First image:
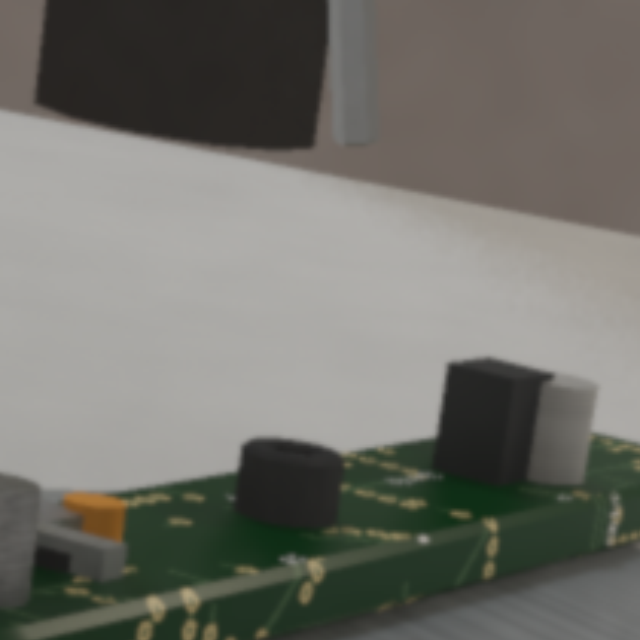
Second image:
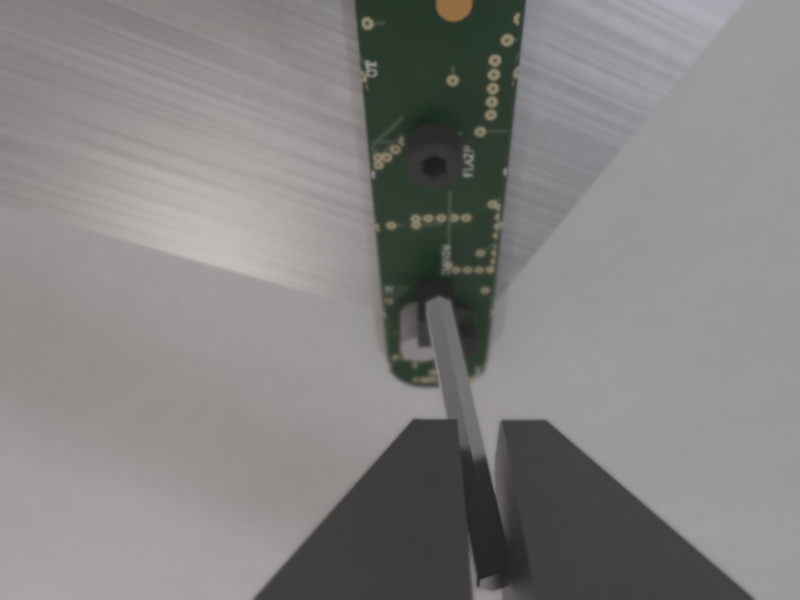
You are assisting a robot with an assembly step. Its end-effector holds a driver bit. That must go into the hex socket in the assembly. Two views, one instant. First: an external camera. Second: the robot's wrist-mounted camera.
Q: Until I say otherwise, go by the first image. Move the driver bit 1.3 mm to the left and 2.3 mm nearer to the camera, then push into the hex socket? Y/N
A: No. Swing the driver bit's rear end 10 deg to the right and 4 deg further from the camera, pivoting on its leading end. Then make that move, and guide it straight in.
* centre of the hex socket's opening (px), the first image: [294, 448]
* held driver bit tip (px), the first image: [356, 142]
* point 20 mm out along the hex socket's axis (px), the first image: [333, 164]
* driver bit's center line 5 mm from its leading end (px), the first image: [354, 69]
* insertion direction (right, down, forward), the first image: [-0.18, 0.95, 0.25]
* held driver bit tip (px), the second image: [437, 305]
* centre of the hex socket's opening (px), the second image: [434, 168]
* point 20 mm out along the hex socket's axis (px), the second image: [437, 279]
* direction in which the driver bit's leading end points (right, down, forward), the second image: [-0.09, -0.64, 0.76]
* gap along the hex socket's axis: 21.6 mm
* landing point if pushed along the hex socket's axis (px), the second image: [434, 184]
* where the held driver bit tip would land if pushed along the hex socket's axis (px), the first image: [313, 445]

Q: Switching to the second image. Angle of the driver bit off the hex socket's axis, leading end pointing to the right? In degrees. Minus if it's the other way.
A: -7

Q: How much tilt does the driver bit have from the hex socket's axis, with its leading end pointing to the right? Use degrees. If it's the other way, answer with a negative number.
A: -7

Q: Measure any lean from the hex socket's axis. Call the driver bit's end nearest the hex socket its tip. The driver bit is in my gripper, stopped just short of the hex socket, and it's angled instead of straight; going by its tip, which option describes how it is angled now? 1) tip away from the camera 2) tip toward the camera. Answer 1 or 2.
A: 1

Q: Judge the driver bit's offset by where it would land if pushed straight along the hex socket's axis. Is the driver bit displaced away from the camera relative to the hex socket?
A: Yes

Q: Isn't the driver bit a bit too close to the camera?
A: No
